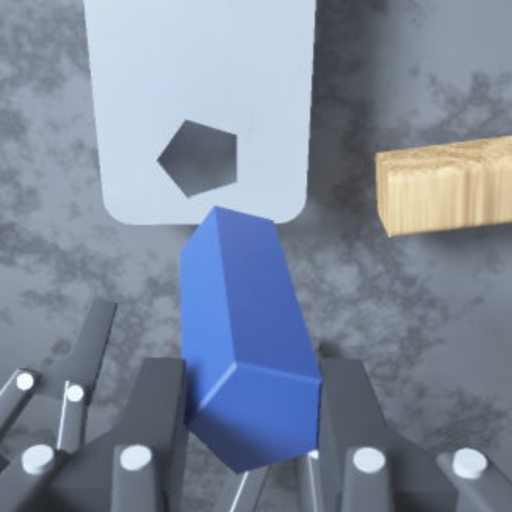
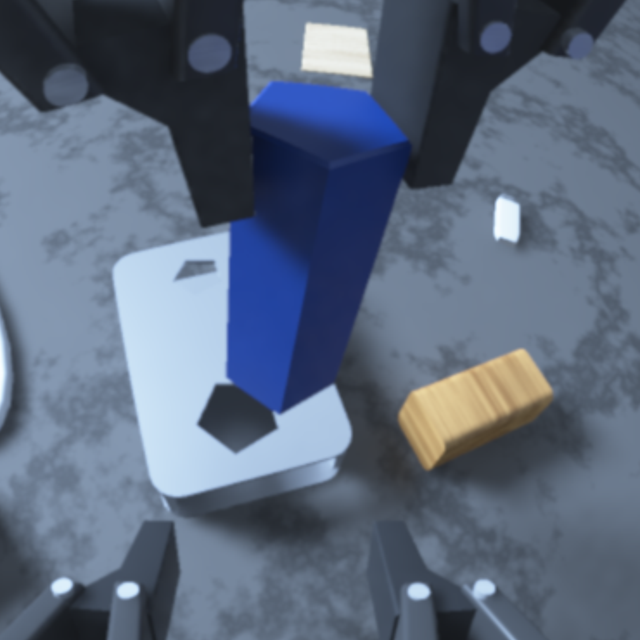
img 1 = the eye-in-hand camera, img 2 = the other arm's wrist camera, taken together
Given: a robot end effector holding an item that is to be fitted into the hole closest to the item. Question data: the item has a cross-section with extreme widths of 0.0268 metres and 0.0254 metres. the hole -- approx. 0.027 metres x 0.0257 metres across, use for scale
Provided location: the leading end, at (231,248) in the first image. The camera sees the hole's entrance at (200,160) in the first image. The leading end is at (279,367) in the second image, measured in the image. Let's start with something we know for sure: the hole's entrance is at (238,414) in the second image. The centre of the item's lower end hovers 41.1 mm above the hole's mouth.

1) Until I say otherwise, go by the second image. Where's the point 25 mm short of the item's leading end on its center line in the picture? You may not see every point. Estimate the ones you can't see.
(291,304)
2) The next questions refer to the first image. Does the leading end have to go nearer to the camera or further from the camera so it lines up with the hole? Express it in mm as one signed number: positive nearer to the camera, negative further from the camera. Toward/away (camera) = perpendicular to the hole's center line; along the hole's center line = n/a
+9.8
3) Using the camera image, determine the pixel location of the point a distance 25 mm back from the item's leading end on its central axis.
(238,294)
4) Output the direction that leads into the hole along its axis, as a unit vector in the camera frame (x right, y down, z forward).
[0.00, -0.47, 0.88]
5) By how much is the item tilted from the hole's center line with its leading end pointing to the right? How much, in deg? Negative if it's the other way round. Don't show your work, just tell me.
-3.7
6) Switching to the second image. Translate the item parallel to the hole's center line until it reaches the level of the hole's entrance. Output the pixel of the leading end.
(274,434)
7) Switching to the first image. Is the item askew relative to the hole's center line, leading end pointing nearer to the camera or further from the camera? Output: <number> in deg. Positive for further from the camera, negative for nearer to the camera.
+1.1
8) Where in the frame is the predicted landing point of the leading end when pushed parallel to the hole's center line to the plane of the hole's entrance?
(230,189)
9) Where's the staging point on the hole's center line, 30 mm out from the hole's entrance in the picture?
(197,198)
